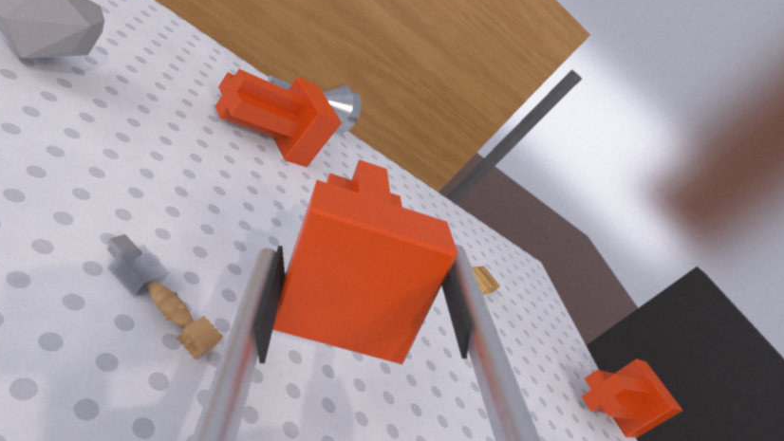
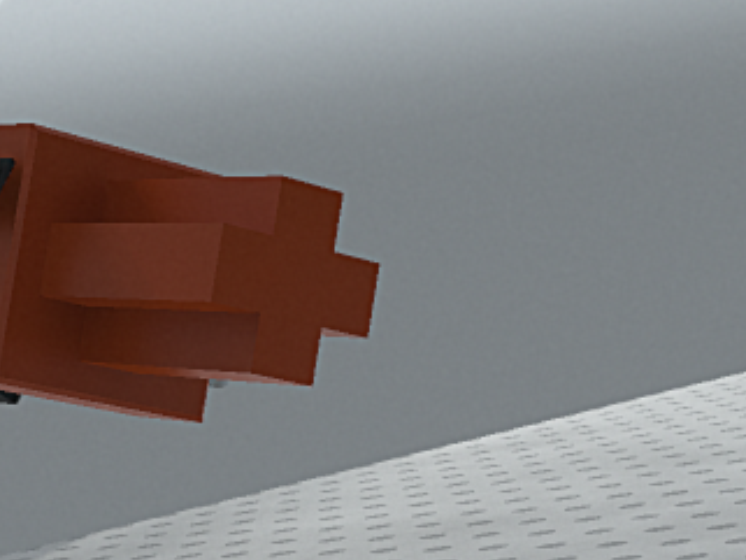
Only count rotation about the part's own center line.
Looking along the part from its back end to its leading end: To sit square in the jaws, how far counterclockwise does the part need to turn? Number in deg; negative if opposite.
20
